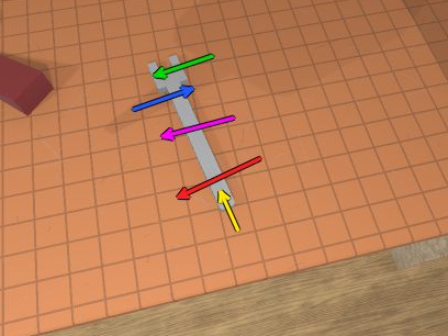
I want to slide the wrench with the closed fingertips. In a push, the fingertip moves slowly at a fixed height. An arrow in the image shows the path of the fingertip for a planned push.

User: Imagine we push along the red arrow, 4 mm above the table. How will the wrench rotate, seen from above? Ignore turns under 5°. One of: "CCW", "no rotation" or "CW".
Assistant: CW

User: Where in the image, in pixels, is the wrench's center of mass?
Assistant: [189, 122]

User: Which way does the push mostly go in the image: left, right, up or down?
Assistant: left

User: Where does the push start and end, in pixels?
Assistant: From [259, 158] to [178, 196]
